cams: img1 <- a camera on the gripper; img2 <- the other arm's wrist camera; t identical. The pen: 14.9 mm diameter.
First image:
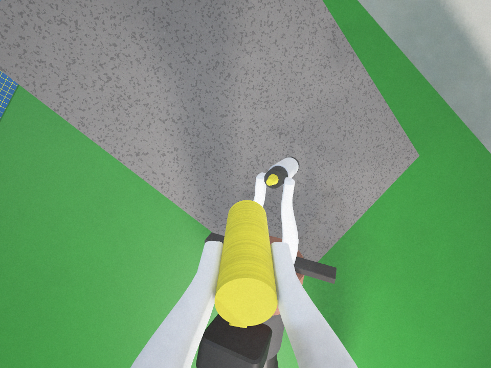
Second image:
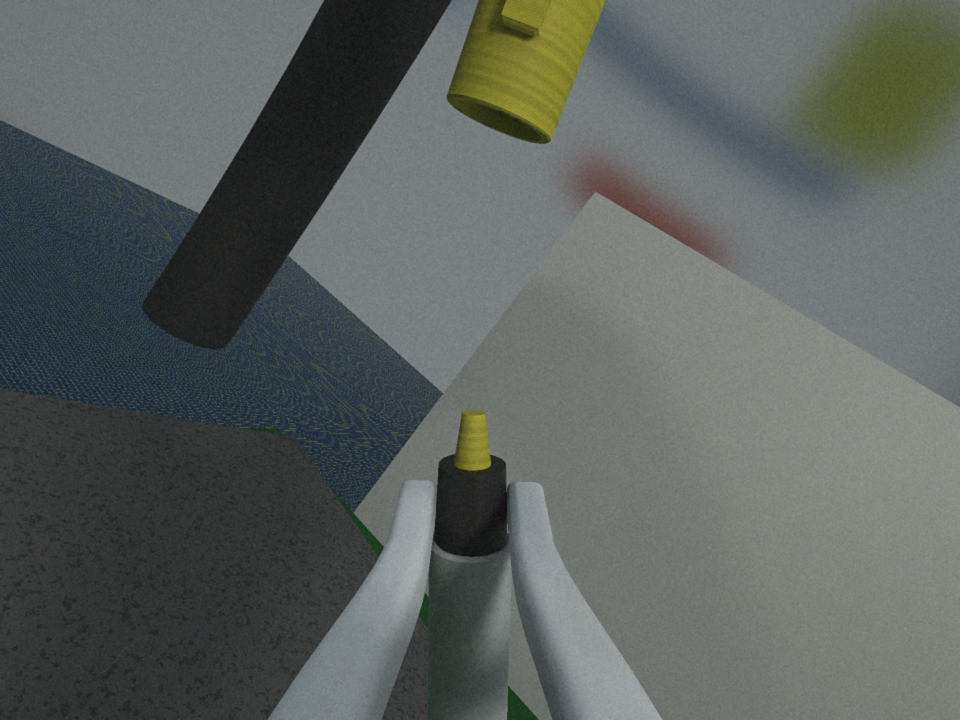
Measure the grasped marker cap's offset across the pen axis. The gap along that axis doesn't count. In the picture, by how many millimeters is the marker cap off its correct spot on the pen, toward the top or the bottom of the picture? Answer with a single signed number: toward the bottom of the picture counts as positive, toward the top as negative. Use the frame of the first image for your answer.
+6 mm
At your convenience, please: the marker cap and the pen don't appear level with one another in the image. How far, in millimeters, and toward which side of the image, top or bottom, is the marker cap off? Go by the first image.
Toward the bottom, 6 mm
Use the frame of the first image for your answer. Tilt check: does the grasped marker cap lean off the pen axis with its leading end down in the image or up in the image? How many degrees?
Up, 8.6°
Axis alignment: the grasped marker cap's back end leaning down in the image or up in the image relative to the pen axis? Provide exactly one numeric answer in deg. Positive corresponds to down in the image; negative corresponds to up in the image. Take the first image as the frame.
8.6
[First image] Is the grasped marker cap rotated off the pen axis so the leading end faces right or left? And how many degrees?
Left, 18.8°
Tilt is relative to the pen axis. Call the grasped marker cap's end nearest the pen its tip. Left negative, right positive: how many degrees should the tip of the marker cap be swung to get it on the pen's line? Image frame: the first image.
18.8°
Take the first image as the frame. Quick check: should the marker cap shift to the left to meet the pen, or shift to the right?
It should shift to the left.
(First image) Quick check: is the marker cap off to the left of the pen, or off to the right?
It's off to the right.
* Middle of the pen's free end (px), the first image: x=269, y=182
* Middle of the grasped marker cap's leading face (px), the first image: x=247, y=217
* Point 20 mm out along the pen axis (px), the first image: x=261, y=189
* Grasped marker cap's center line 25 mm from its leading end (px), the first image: x=246, y=247
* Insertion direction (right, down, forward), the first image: [0.34, -0.21, 0.92]
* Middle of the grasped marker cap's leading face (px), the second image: x=498, y=121
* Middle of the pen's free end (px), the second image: x=473, y=412
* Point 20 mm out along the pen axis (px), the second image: x=475, y=310
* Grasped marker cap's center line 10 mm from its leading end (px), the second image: x=520, y=59
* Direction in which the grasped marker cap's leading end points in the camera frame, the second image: [-0.36, 0.90, 0.24]
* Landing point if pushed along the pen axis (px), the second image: x=490, y=421
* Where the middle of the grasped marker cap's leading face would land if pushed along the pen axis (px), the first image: x=272, y=192
